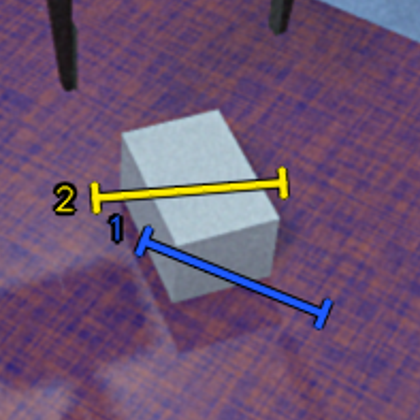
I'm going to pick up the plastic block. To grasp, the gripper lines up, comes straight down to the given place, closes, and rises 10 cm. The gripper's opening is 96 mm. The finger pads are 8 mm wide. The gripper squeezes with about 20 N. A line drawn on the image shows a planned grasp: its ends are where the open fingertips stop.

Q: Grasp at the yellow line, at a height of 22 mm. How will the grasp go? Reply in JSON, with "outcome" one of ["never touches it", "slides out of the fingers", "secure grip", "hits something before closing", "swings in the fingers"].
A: {"outcome": "secure grip"}
